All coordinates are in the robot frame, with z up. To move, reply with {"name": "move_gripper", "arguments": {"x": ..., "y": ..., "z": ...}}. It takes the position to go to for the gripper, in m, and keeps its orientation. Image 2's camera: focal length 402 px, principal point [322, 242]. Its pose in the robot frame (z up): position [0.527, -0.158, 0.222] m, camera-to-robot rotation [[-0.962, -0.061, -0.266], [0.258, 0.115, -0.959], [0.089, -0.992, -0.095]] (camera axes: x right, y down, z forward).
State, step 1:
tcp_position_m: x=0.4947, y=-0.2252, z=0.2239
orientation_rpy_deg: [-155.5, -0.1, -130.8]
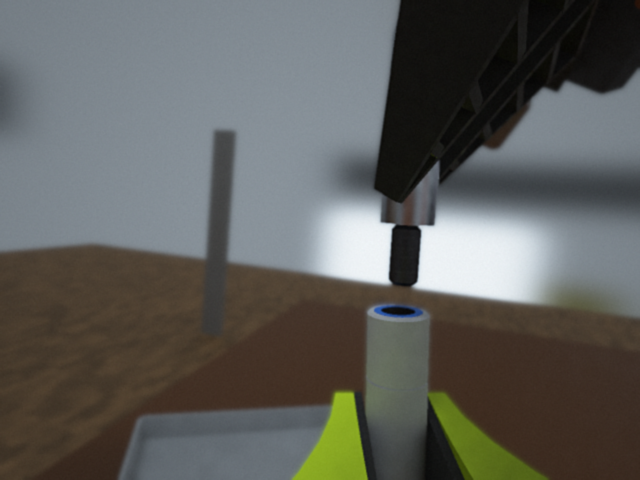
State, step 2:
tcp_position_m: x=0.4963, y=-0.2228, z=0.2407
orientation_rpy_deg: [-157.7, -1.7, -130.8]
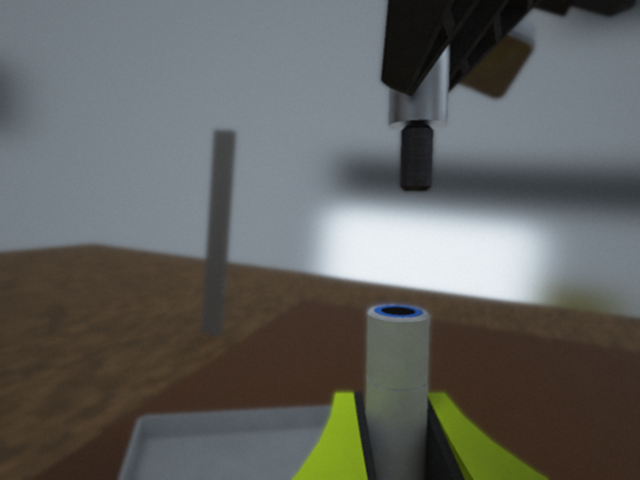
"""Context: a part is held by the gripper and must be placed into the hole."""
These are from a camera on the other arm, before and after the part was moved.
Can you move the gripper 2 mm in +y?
{"name": "move_gripper", "arguments": {"x": 0.4963, "y": -0.2208, "z": 0.2407}}
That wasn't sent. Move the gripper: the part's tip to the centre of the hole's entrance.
{"name": "move_gripper", "arguments": {"x": 0.4965, "y": -0.2241, "z": 0.2193}}
